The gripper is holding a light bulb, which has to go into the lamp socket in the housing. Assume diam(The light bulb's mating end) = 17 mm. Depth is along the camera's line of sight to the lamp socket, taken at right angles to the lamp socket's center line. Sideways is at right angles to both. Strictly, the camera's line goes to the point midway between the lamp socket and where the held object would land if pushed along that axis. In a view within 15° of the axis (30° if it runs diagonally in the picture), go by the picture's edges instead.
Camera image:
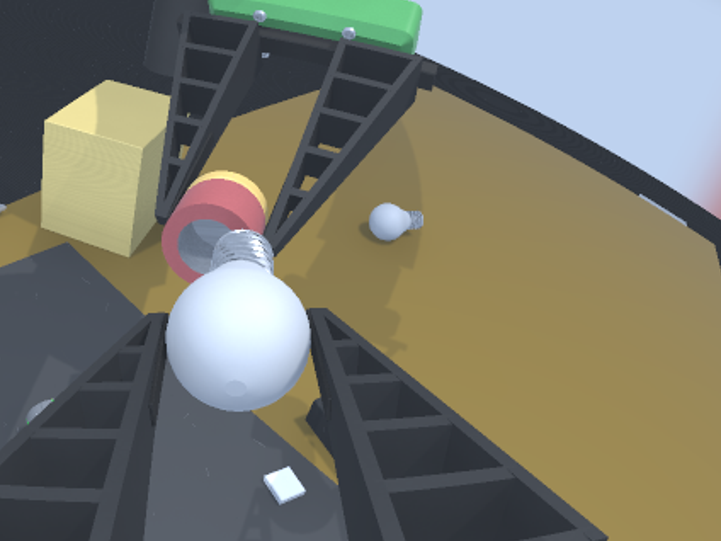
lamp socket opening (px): (208, 248)
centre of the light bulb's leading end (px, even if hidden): (242, 254)
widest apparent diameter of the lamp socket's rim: 64 px
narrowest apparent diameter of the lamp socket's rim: 54 px
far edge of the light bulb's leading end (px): (233, 276)
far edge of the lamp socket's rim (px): (198, 272)
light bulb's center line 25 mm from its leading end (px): (239, 307)
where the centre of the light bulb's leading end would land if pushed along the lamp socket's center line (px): (243, 252)
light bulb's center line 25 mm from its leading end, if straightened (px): (225, 305)
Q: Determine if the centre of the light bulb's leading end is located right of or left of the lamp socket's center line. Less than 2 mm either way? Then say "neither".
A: right
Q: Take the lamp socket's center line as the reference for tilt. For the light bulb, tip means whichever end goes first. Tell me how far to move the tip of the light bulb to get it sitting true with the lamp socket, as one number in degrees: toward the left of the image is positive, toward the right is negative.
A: -8°
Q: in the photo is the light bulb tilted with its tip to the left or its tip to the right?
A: left
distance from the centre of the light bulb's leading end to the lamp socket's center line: 10.0 mm
